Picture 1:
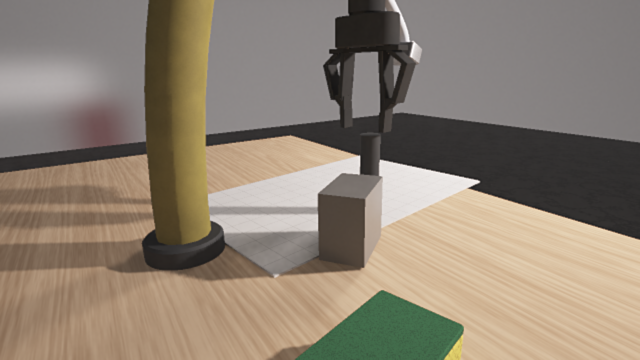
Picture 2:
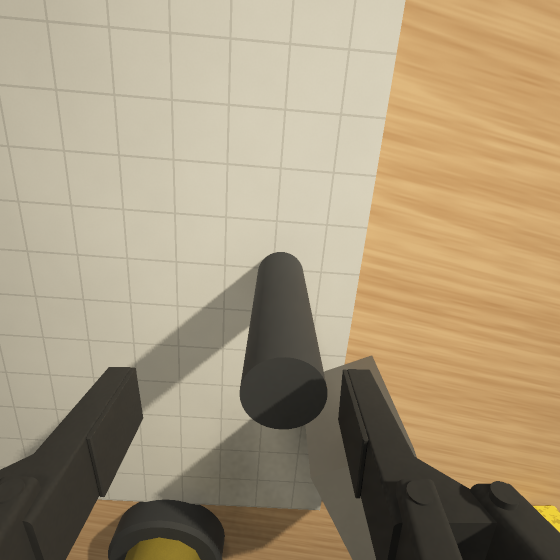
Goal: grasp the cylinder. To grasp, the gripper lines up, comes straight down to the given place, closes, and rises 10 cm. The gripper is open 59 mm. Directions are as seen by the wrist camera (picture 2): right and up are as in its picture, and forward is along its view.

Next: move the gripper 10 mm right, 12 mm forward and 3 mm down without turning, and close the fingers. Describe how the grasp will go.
It's held firmly, and lifts cleanly.

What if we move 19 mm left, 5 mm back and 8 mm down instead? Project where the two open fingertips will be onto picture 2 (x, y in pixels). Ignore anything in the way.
[64, 428] and [274, 429]
